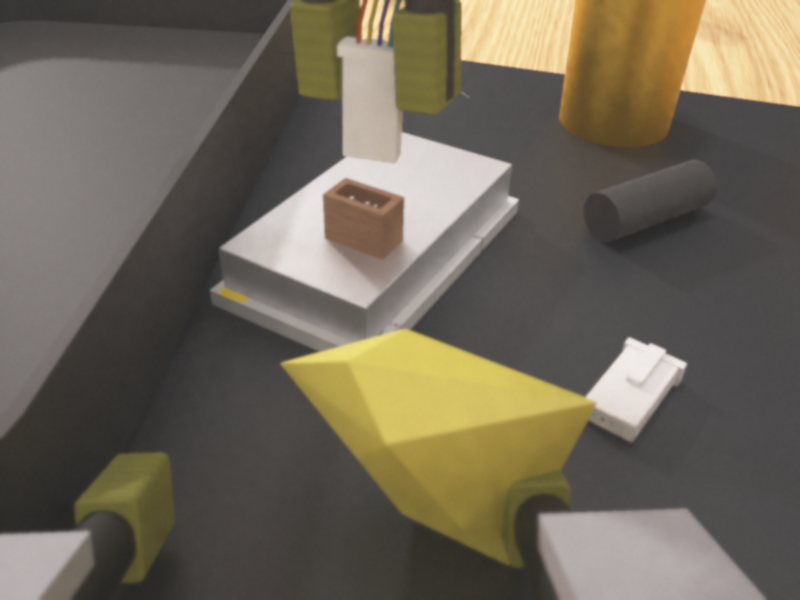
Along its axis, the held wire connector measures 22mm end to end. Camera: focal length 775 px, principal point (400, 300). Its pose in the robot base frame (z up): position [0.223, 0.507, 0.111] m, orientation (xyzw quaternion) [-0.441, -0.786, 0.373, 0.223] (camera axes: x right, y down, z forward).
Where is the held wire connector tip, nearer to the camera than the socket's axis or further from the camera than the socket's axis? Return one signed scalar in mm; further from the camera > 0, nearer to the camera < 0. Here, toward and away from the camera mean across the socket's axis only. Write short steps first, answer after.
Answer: Tip at (371, 155), socket at (363, 195)
Gap along the axis ≈ 10.7 mm
Pushed straight in, it lands at (371, 201)
Its miss has a component of 6.0 px nearer to the camera
Scale that way ≈ 2.48 px/mm
Offset = 6.0 / 2.48 = 2.4 mm
Answer: -2.4
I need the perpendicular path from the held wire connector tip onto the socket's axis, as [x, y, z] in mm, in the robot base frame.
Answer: [-1.1, -2.8, 0.0]
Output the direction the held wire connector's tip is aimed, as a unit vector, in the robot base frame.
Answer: [0.03, 0.00, -1.00]
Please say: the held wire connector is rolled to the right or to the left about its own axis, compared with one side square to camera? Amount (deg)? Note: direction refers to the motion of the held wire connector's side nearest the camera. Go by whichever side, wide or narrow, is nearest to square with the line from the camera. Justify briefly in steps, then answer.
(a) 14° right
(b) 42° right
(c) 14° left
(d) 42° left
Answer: Across its tip, its midline runs from (345, 151) to (398, 159)
Square to the camera, that would run from (344, 154) to (399, 156)
So it's rolled about 14° to the left
Answer: c
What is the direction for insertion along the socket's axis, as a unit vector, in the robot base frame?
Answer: [0.00, 0.00, -1.00]
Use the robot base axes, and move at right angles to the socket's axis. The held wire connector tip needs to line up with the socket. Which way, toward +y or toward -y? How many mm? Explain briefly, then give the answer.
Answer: Move to the right ≈ -1.8 mm, along [-0.54, 0.84, 0.00]
Move further from the camera ≈ 2.4 mm, along [-0.84, -0.54, 0.00]
y: -1.8 × 0.84 + 2.4 × -0.54 = -2.8 mm
Answer: 2.8 mm -y
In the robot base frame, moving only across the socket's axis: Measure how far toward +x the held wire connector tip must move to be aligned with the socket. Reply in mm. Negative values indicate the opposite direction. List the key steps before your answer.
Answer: Move to the right ≈ -1.8 mm, along [-0.54, 0.84, 0.00]
Move further from the camera ≈ 2.4 mm, along [-0.84, -0.54, 0.00]
x: -1.8 × -0.54 + 2.4 × -0.84 = -1.0 mm
Answer: -1.0
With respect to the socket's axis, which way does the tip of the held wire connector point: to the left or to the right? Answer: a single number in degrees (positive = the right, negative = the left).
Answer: -1
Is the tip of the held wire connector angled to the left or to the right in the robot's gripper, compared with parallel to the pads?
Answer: left
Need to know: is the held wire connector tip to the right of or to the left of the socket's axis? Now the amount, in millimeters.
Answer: 1.8 mm right
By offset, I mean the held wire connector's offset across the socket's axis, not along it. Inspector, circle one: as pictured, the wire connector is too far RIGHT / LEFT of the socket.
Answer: Right
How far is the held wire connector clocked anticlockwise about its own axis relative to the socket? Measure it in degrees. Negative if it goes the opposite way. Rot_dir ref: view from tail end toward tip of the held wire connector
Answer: 18
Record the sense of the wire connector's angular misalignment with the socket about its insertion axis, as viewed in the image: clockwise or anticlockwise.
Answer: anticlockwise
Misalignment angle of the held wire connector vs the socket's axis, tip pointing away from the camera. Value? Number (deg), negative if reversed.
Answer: -2
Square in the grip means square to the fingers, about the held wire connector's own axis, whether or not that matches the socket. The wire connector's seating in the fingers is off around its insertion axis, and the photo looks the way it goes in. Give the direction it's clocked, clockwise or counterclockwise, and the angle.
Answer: counterclockwise, 12°
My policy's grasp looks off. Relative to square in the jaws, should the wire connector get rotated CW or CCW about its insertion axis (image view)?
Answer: CW
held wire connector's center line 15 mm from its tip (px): (373, 83)
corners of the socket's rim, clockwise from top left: (333, 193), (347, 182), (393, 198), (380, 209)
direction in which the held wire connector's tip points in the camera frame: [-0.04, 0.80, 0.60]
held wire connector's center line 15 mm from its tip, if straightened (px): (371, 84)
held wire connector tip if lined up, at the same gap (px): (363, 149)
